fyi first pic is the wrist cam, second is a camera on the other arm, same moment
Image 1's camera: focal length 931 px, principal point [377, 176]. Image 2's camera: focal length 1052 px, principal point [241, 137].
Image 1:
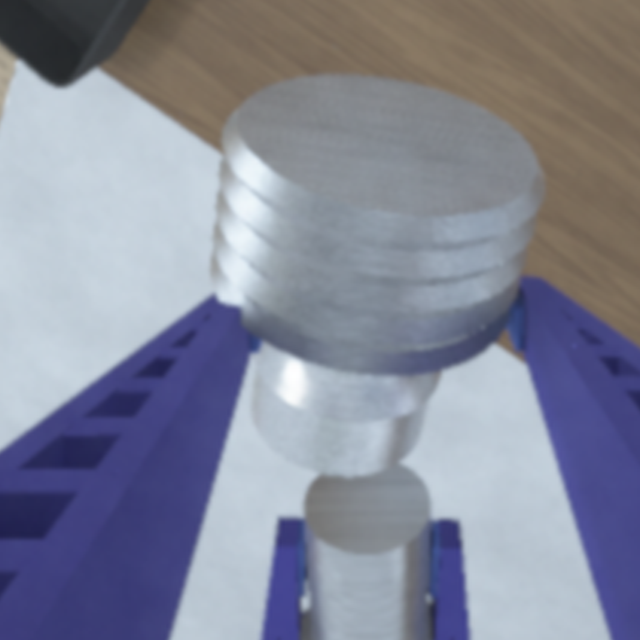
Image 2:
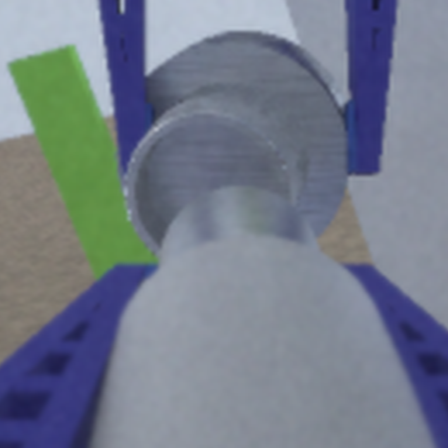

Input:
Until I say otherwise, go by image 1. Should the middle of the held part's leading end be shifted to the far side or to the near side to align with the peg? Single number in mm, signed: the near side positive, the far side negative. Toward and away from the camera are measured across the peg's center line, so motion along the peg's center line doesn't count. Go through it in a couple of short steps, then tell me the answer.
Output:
Image 1: leading end at [337, 411], peg at [367, 502]
Image 2: leading end at [207, 195], peg at [239, 263]
Let g be the gap along the axis, d the offset away from image 1's camera, and s the offset to the right in image 1
s ≈ -4.9 mm
In image 1 it looks 14.7 mm out along the axis: 0.68 g + 0.73 d + 0.01 s = 14.7
In image 2 it looks 12.1 mm out along the axis: 0.3 g - 0.94 d - 0.13 s = 12.1
Solving: g = 25.9 mm, d = -3.9 mm
=> -3.9
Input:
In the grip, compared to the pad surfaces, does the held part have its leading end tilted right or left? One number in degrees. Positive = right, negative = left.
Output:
-10
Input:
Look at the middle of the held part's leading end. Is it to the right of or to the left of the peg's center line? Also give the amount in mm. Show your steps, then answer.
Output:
Leading end at [337, 411], peg at [367, 502]
Gap along the axis ≈ 25.8 mm
Pushed straight on, it lands at [341, 520]
Its miss has a component of 26.6 px left
Scale that way ≈ 5.44 px/mm
Offset = 26.6 / 5.44 = 4.9 mm
=> left, 4.9 mm
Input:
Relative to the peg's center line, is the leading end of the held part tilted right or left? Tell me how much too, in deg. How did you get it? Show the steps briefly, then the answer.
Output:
Leading end at [337, 411]
50 mm back along its center line: [385, 150]
If it were straight, that would be at [327, 144]
The difference has a component of 58.5 px right
At about 6.93 px/mm, that's 58.5 / 6.93 = 8.4 mm
Its rear end leans asin(8.4 / 50) = 10° that way, so its leading end points left
=> left, 10 degrees
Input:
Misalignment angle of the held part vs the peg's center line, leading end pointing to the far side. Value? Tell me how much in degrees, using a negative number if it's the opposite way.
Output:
1
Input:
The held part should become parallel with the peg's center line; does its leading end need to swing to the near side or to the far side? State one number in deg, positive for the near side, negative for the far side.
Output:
1
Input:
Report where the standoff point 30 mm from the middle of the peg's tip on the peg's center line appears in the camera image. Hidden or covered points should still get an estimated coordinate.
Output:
[364, 375]
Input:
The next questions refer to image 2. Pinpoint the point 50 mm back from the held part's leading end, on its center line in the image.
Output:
[245, 137]
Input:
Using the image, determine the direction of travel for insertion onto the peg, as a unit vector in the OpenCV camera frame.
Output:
[0.03, 0.19, -0.98]
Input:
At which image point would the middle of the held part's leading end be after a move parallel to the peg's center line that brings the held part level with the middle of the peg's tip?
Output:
[207, 237]
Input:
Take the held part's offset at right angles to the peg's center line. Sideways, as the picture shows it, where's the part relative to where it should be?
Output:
Too far left
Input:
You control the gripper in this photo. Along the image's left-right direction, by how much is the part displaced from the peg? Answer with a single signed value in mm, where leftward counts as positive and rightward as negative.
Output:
+4.5 mm
